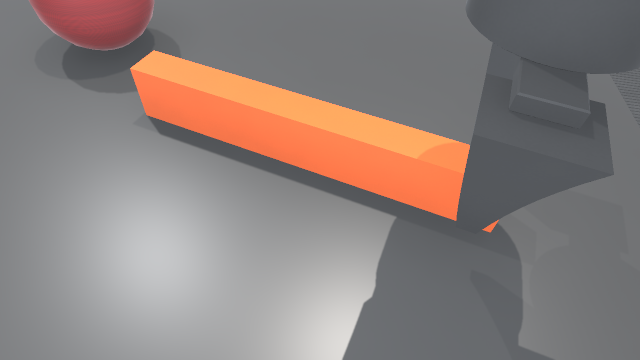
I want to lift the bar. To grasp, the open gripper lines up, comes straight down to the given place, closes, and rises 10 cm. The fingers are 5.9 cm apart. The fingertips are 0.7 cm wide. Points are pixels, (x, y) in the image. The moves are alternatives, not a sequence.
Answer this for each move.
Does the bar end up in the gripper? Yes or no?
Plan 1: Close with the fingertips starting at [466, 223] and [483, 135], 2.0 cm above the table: Yes
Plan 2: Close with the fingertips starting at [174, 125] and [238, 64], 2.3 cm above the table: Yes
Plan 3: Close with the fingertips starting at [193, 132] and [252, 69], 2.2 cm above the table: Yes
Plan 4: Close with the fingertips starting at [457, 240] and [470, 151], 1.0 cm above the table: Yes
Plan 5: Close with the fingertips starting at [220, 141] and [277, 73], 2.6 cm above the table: Yes
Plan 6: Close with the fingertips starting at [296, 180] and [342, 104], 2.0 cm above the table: Yes
